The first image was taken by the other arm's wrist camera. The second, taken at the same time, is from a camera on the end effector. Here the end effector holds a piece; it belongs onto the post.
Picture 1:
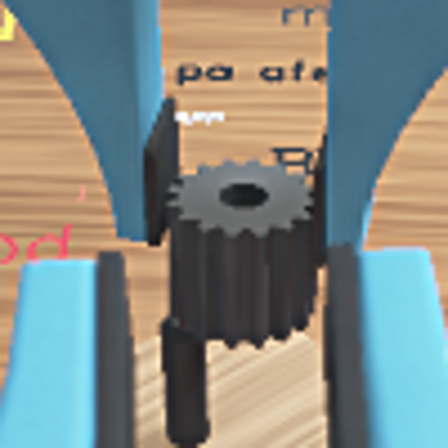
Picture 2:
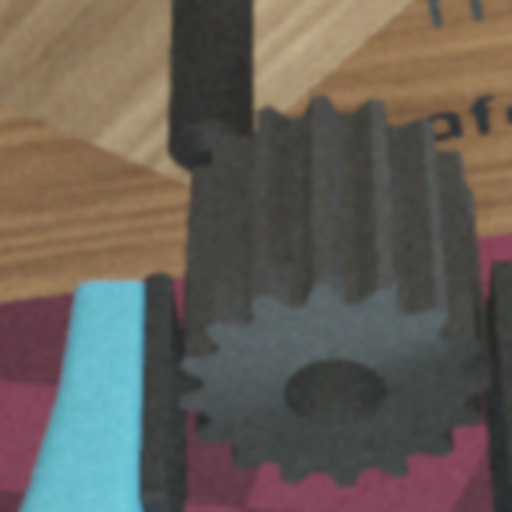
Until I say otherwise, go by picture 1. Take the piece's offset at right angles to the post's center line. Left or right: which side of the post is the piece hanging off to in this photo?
right
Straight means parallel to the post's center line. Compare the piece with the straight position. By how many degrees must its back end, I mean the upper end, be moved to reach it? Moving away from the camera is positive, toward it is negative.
-9°
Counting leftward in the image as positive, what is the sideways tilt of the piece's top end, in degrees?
-2°
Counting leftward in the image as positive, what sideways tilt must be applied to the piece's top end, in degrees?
2°
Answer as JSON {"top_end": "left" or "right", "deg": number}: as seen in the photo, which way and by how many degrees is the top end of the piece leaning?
{"top_end": "right", "deg": 2}
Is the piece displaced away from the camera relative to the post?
No
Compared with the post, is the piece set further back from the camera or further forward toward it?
Further forward
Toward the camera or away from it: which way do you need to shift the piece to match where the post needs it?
Away
